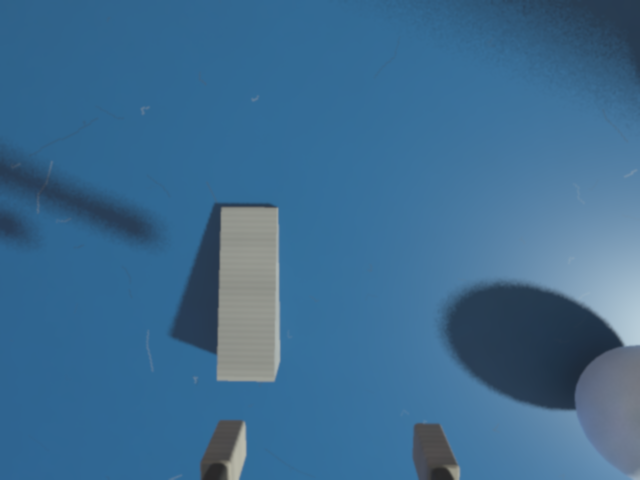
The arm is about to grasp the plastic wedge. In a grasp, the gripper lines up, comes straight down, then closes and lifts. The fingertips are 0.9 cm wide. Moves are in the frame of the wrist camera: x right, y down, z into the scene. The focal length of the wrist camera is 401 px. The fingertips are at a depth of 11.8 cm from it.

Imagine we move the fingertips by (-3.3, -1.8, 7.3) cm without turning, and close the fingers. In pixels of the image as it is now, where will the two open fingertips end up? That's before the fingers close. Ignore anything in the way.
(206, 325) and (308, 326)

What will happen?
It's held firmly, and lifts cleanly.

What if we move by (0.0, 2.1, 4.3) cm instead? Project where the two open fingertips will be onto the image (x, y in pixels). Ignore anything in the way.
(265, 438) and (387, 440)

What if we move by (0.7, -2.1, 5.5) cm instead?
(285, 325) and (399, 327)

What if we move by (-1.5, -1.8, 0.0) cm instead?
(195, 377) and (361, 379)

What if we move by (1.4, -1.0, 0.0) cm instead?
(293, 402) and (460, 405)
